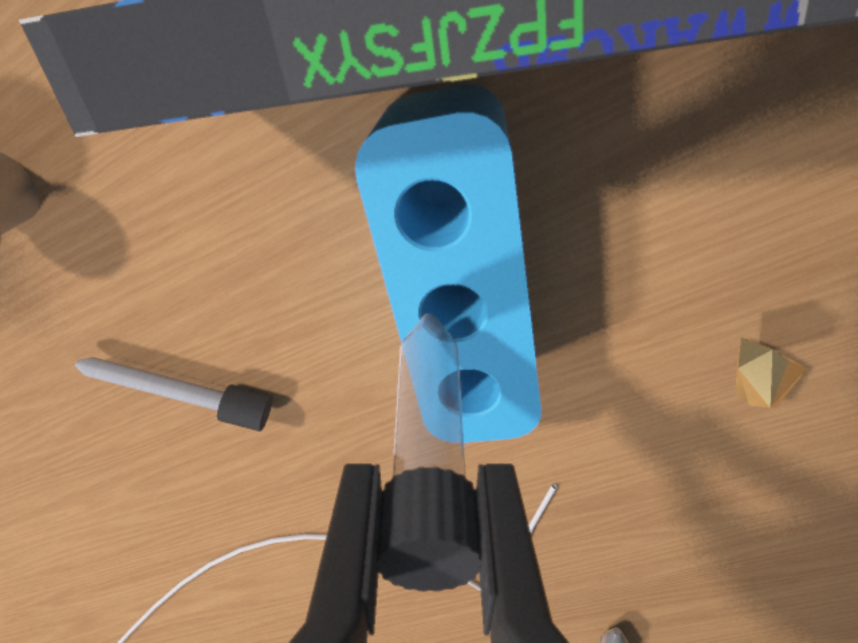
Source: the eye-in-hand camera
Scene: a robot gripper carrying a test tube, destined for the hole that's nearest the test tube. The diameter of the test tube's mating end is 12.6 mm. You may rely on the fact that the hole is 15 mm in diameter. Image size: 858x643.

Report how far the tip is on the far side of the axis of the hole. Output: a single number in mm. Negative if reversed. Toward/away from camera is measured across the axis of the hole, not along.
1.8
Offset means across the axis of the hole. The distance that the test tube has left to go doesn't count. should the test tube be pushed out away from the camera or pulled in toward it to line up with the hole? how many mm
pulled in toward the camera, 1.8 mm
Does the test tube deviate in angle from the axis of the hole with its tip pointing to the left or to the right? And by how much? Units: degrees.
5° left
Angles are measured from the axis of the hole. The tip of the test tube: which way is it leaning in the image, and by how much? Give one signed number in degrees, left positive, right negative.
5°
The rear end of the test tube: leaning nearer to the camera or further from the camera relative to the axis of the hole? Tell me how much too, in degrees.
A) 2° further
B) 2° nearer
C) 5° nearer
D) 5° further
D
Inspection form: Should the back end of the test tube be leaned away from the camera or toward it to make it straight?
The back end should be leaned 5° toward the camera.
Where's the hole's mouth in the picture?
(453, 313)
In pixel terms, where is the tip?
(429, 318)
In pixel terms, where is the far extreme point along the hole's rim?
(449, 340)
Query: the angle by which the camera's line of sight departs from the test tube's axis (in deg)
38
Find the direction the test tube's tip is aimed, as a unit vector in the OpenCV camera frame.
[0.00, -0.62, 0.78]
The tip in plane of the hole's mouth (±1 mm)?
yes
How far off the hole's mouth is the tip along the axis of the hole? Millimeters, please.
0.3 mm
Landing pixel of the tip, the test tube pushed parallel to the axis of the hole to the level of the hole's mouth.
(429, 317)
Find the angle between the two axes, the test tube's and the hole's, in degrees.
7
